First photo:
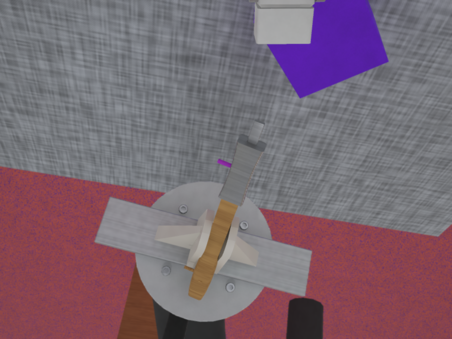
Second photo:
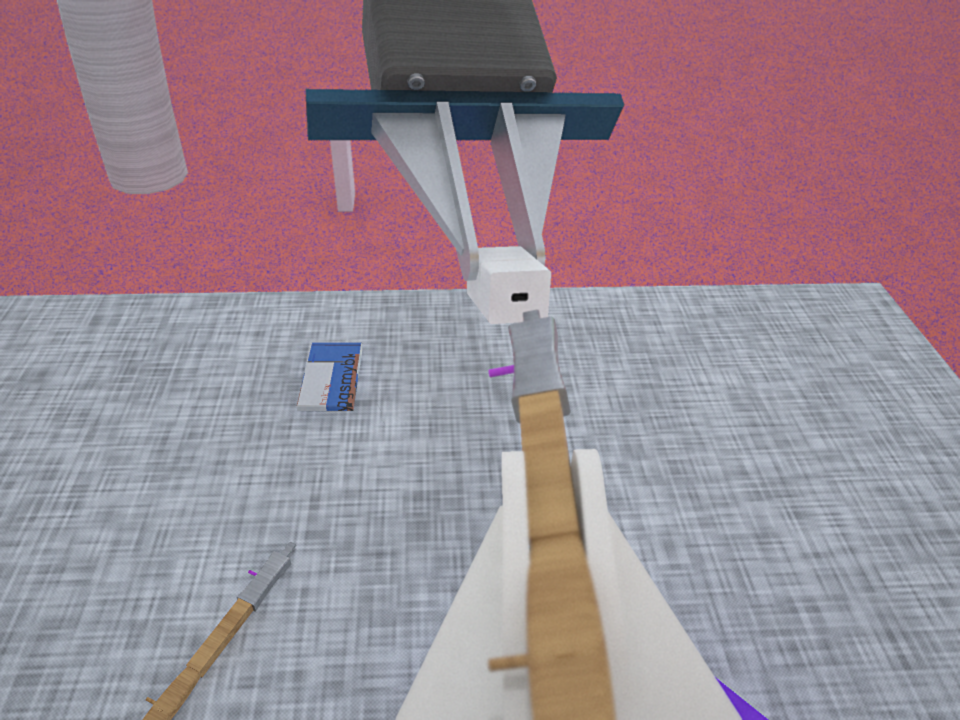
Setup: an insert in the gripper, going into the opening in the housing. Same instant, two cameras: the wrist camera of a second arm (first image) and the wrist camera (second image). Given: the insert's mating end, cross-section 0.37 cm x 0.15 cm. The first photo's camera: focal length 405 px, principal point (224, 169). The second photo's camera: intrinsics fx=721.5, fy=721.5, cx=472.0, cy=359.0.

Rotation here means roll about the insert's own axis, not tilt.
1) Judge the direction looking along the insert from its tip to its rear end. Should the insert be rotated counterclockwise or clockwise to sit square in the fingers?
Counterclockwise
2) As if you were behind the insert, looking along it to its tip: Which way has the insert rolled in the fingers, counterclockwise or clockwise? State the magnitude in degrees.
10 deg counterclockwise
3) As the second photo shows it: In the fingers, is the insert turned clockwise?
No
